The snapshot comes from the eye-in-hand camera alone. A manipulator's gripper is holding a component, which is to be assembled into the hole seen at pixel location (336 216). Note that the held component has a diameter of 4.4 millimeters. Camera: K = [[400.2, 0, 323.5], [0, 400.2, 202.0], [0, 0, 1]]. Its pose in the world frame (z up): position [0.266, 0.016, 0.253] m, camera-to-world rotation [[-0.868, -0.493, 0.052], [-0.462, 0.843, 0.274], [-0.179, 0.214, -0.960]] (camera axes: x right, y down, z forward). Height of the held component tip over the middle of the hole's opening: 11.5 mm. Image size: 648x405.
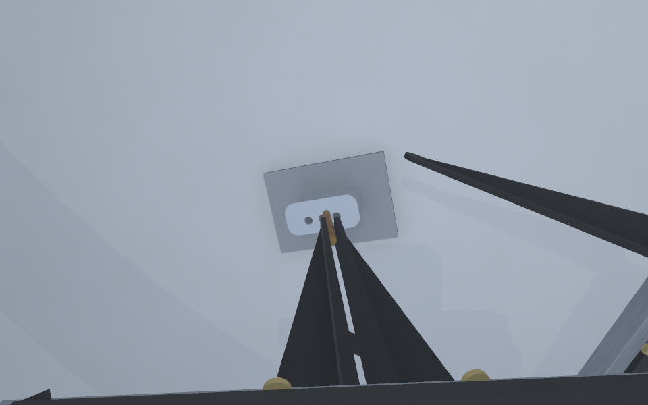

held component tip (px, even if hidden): (326, 213)
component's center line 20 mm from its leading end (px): (328, 224)
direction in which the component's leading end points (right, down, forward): [-0.05, -0.24, 0.97]
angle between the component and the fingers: 0°
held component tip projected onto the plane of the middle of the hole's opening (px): (329, 208)
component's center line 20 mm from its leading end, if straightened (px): (319, 223)

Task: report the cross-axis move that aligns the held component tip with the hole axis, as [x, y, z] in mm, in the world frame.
[-5.5, 2.1, 0.0]

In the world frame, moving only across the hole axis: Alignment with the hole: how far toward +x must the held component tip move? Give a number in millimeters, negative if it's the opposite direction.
-5.5

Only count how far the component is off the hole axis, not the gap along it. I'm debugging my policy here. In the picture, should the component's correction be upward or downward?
Downward

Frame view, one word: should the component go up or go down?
down

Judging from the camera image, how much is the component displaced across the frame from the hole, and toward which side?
3.9 mm toward the left

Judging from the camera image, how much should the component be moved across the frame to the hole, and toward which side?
3.9 mm toward the right

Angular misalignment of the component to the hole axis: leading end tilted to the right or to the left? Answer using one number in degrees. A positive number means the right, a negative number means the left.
-13

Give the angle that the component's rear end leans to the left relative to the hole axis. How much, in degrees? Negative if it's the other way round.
-13

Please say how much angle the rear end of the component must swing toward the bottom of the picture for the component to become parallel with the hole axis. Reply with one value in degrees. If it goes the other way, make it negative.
-1

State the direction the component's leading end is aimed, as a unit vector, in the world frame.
[0.21, 0.09, -0.97]
